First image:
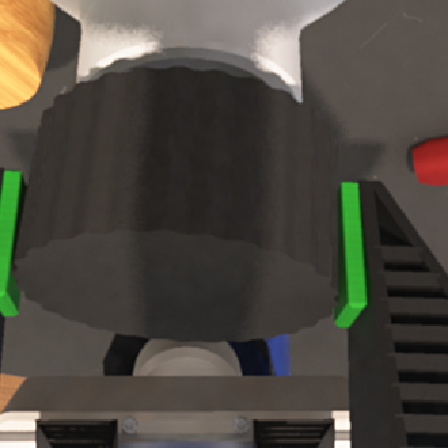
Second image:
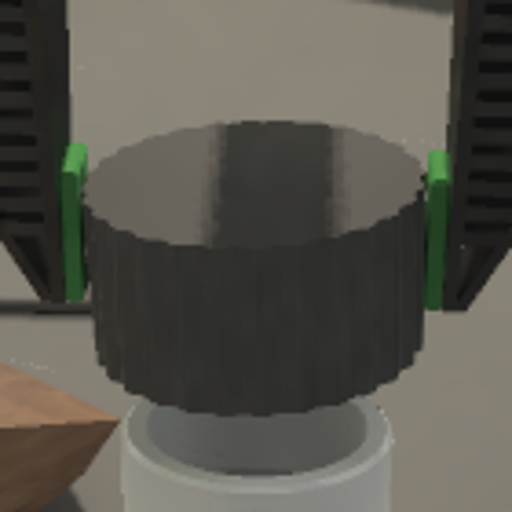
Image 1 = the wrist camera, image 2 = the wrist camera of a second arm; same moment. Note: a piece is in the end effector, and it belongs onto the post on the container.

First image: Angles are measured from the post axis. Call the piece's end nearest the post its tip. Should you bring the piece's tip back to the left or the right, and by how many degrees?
The left, 3°

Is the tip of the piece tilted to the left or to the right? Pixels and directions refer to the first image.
The tip is tilted to the right.

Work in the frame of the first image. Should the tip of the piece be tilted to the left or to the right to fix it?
The tip should be tilted to the left.

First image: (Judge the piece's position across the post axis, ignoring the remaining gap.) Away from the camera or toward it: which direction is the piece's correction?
Away from the camera.

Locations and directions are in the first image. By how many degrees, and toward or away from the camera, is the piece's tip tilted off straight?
2 degrees, toward the camera.
